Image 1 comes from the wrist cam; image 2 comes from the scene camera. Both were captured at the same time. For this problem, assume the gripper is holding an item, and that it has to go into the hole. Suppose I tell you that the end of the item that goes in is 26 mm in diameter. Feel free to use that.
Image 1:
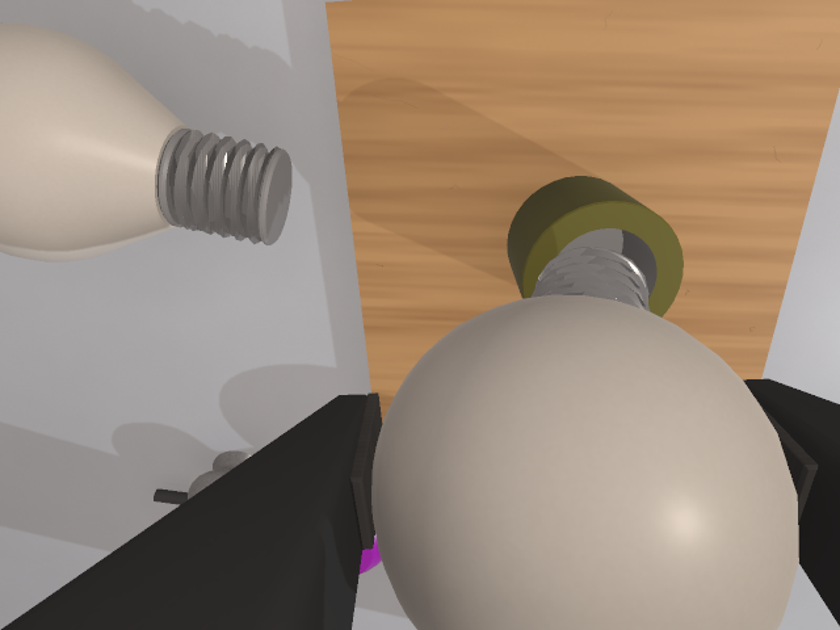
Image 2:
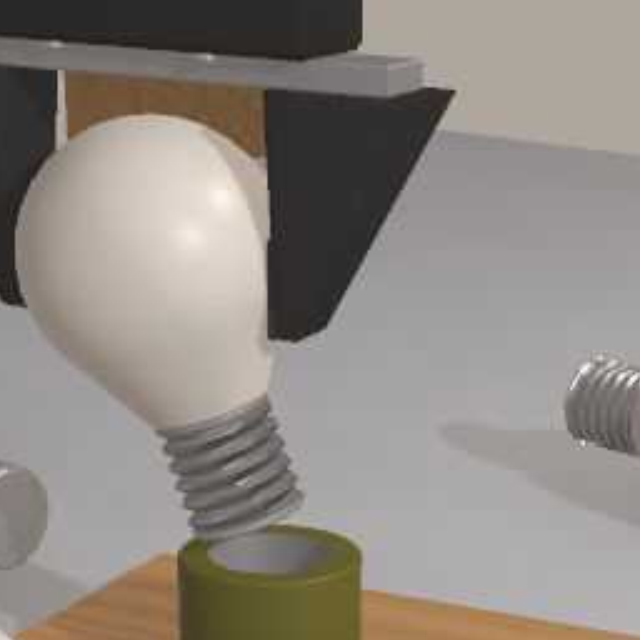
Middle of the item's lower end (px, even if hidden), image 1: (589, 293)
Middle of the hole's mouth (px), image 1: (601, 280)
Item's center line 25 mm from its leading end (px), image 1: (581, 353)
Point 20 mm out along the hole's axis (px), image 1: (628, 314)
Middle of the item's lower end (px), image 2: (249, 518)
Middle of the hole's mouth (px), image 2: (270, 552)
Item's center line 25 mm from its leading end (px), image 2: (210, 410)
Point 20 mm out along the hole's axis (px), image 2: (269, 464)
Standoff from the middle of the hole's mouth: 7.1 mm
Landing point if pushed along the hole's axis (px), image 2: (250, 549)
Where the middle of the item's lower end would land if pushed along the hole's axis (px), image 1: (582, 282)
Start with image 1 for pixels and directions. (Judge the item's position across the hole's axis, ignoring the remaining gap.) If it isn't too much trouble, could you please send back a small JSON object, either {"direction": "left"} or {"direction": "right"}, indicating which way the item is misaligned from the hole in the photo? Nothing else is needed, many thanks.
{"direction": "left"}
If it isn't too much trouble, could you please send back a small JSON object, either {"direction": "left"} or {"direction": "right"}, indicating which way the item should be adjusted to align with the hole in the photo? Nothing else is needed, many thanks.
{"direction": "right"}
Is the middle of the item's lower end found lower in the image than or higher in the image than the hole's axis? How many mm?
0.5 mm lower
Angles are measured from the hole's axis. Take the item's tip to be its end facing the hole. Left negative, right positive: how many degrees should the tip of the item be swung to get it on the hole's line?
-17°
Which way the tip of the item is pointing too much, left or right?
It points too much to the right.
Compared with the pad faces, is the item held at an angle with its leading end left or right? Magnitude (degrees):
18° right
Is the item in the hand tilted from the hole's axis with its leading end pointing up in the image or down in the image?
Up
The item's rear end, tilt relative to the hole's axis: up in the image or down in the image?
Down
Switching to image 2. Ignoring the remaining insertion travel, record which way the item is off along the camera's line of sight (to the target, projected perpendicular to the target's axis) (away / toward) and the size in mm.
Away, 2.1 mm
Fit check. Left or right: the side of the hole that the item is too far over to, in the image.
Left
